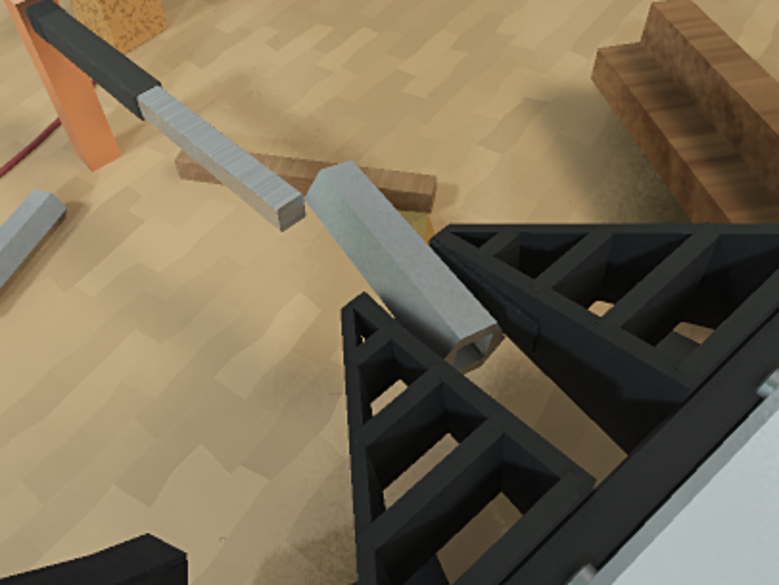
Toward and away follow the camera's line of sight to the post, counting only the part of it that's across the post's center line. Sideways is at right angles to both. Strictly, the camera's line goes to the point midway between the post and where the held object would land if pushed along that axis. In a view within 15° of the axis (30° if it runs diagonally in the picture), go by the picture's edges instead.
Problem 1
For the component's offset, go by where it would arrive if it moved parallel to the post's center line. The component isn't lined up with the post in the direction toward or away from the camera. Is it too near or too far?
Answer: Too far

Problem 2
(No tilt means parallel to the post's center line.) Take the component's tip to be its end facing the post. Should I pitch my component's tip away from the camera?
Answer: No.

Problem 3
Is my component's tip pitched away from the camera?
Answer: Yes.

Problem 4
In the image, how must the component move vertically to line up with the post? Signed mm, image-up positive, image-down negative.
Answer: -8.9 mm

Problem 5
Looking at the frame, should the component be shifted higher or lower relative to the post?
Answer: Lower

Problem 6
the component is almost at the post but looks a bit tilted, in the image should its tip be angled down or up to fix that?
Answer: its tip should be angled down.

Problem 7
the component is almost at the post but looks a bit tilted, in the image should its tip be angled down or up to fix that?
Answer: its tip should be angled down.

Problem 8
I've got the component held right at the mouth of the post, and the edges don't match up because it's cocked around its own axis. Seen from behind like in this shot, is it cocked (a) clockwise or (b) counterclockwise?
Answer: a

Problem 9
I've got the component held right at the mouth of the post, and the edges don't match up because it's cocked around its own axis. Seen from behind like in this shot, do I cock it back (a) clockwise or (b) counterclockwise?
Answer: b

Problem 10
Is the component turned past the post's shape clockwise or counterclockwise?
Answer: clockwise
